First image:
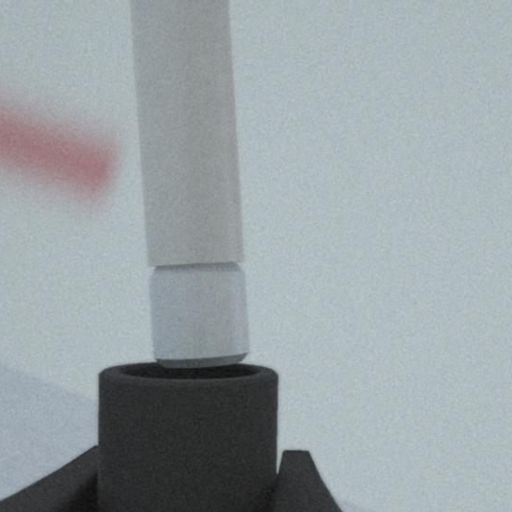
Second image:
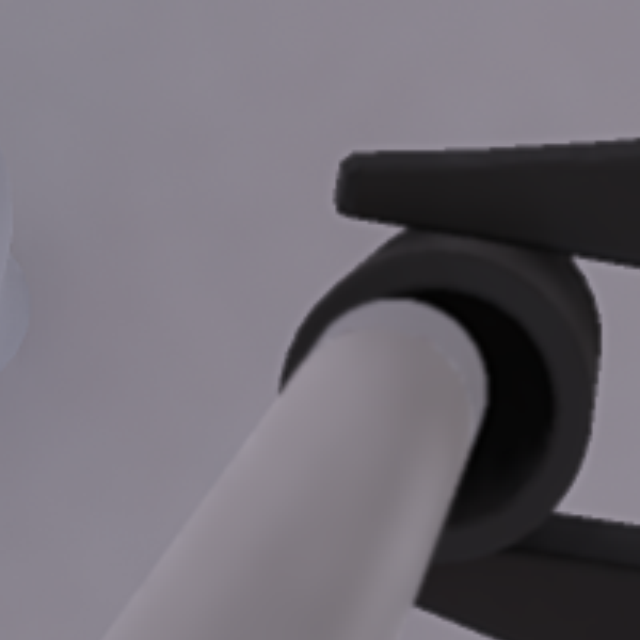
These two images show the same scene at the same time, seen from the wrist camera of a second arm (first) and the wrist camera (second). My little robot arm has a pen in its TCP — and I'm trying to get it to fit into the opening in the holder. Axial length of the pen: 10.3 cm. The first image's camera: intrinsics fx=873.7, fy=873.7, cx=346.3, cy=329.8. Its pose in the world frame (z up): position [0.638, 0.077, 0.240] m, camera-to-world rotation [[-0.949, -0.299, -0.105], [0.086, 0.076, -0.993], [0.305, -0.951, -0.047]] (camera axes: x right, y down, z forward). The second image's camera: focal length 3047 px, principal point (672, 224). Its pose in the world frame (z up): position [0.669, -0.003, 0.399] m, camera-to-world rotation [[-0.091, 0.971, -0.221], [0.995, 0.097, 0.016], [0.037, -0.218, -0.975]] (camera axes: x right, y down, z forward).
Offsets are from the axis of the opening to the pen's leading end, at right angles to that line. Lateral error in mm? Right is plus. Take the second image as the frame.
-2.1 mm
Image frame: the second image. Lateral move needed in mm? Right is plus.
2.1 mm
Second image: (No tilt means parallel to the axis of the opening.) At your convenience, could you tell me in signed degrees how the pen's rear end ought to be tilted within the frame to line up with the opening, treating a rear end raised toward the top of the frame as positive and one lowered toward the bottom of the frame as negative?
+4°
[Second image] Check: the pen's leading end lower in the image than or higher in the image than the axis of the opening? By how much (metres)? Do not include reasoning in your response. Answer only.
0.0013 m higher
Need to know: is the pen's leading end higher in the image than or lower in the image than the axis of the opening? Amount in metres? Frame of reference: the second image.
0.0013 m higher
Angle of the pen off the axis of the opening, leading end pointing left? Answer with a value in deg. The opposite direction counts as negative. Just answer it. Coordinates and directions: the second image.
-1
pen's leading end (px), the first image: (203, 363)
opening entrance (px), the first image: (190, 370)
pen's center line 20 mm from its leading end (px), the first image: (190, 169)
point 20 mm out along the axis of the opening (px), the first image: (192, 170)
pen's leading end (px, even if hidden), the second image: (397, 385)
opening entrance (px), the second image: (435, 407)
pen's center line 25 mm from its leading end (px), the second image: (344, 483)
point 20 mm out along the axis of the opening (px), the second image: (408, 457)
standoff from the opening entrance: 0.0005 m
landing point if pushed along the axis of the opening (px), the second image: (398, 384)
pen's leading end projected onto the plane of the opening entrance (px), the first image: (202, 367)
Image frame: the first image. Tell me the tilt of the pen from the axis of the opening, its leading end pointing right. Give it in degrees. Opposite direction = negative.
4
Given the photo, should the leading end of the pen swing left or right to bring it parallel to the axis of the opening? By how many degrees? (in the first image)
4 degrees left
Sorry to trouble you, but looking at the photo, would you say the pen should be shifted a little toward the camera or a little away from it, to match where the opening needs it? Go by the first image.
toward
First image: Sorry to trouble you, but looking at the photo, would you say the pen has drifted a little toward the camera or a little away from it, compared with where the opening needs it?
away
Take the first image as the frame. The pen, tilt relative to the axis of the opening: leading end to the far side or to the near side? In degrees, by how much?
1 degree to the near side
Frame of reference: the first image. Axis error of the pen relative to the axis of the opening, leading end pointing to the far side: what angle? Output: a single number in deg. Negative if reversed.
-1
